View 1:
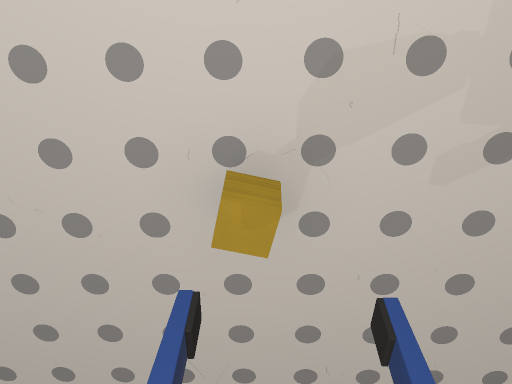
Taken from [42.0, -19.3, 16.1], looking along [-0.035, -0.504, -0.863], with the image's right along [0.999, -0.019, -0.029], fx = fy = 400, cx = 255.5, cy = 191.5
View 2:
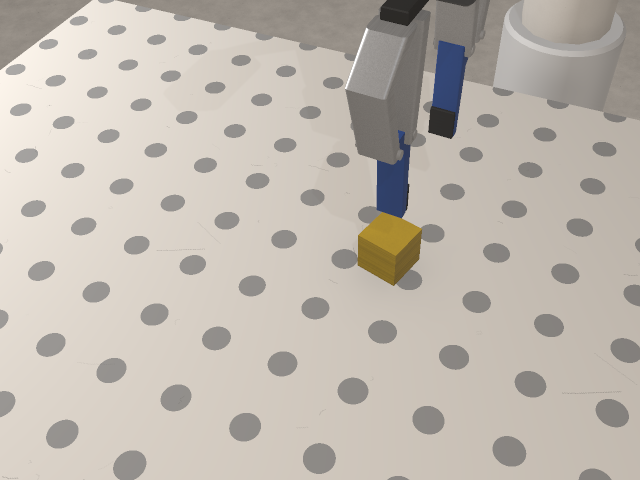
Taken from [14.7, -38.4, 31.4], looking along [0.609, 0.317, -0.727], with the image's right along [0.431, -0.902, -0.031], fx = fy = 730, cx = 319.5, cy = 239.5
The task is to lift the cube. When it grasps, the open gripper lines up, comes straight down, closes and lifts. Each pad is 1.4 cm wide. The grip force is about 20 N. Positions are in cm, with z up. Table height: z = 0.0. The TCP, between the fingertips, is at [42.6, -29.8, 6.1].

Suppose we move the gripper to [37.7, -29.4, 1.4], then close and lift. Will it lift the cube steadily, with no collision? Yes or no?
No

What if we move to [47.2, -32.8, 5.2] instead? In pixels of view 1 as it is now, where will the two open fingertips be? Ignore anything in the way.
[323, 341] and [473, 346]

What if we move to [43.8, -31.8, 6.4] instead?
[235, 351] and [399, 357]

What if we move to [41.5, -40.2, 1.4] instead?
[208, 373] and [311, 377]
